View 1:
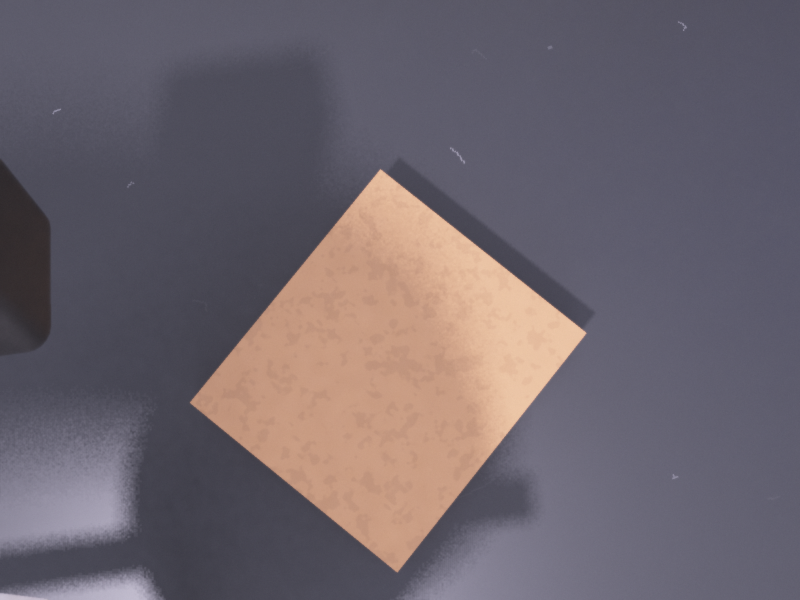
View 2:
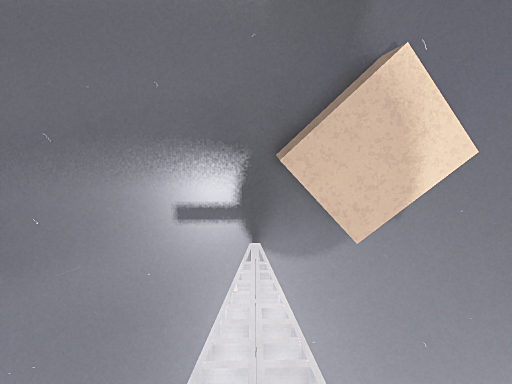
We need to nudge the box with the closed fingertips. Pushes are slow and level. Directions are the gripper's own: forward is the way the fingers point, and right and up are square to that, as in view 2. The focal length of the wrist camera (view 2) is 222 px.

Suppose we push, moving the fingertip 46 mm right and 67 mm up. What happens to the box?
It slides, and turns clockwise by about 20° (seen from above).
